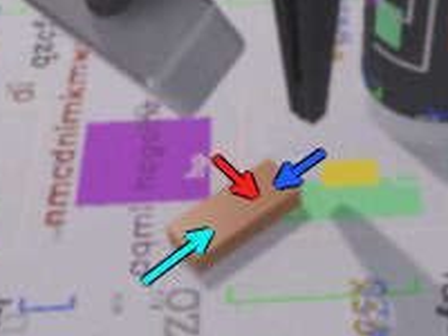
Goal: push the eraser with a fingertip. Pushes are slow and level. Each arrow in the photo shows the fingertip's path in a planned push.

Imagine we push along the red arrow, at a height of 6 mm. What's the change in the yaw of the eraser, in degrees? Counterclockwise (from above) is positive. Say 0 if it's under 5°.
-25
